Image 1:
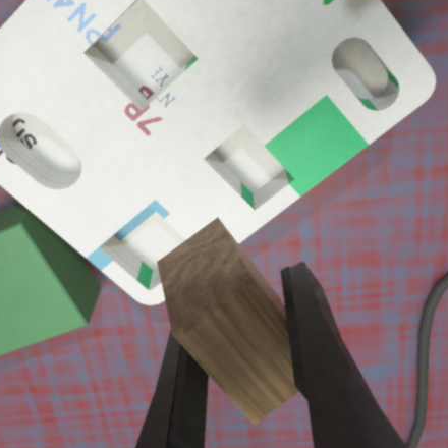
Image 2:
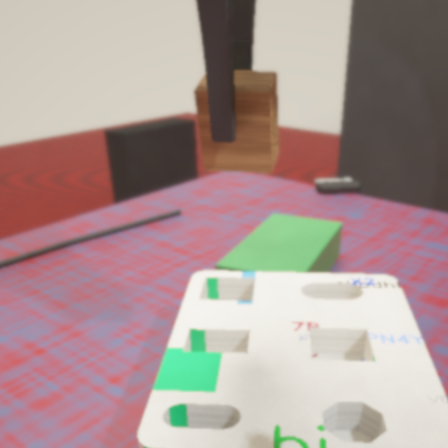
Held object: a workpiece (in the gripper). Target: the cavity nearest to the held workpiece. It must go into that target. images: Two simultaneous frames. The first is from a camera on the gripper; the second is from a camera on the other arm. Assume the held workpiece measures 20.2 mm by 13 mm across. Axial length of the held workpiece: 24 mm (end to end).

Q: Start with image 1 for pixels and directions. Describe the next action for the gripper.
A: Tilt the workpiece's back end 12.9° left and 7.4° to the far side, pivoting on its leading end. Turn it 8.4° counterclockwise, as seen from its back end. Move the workpiece 7.5 mm right and 6.1 mm to the far side. Then push it straight in.
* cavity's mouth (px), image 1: (249, 169)
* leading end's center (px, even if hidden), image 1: (219, 277)
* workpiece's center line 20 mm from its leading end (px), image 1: (246, 340)
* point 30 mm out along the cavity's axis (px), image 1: (253, 219)
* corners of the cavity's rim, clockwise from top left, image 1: (203, 158), (243, 124), (295, 179), (254, 210)
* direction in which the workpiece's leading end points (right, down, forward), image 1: [-0.21, -0.27, 0.94]
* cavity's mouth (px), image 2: (217, 340)
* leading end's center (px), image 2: (242, 162)
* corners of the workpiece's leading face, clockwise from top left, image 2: (216, 152), (276, 154), (270, 173), (207, 170)
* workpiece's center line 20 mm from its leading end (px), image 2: (237, 94)
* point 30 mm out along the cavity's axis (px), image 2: (214, 263)
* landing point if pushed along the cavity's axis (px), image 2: (244, 338)
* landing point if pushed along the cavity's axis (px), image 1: (222, 150)
